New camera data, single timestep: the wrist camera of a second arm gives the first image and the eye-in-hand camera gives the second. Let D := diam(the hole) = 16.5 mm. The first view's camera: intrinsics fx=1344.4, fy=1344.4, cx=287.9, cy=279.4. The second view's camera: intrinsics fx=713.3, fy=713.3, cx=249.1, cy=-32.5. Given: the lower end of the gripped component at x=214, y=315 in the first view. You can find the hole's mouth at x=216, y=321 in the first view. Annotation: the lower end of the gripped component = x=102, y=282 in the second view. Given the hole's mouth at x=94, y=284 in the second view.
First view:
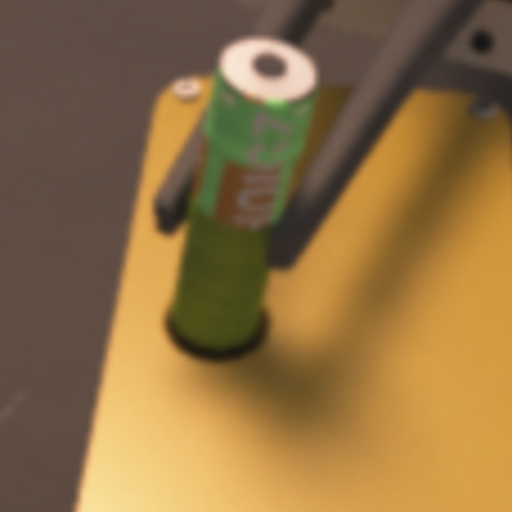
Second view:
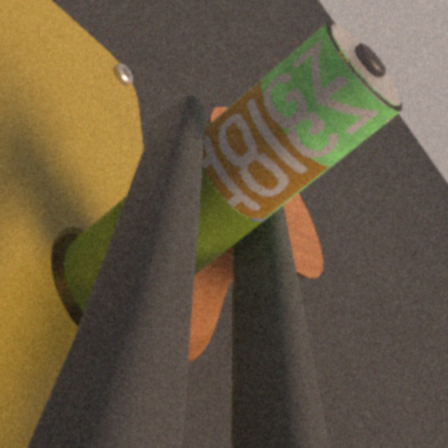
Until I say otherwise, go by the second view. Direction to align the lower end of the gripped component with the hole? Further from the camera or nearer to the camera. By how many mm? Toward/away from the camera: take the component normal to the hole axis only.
nearer, 0.2 mm
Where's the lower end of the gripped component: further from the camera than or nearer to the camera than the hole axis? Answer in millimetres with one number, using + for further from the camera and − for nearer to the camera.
0.2
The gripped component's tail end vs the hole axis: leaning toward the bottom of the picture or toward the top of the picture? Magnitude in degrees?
up, 5 degrees
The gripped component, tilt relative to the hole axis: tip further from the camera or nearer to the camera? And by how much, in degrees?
further, 7 degrees
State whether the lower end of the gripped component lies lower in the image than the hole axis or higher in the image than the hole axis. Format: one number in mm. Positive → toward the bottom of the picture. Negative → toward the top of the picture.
0.4
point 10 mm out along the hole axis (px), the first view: x=216, y=278
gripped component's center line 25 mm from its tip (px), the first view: x=239, y=203
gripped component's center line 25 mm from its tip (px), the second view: x=226, y=179
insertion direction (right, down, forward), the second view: [-0.81, 0.58, 0.14]
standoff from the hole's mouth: 1.1 mm
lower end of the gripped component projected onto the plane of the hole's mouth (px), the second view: x=96, y=286
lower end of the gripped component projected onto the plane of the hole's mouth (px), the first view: x=214, y=320
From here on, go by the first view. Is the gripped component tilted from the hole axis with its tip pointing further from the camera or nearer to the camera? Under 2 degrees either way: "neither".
neither
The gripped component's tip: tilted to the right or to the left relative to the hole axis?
left
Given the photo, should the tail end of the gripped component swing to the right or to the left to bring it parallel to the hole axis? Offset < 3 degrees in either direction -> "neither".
left
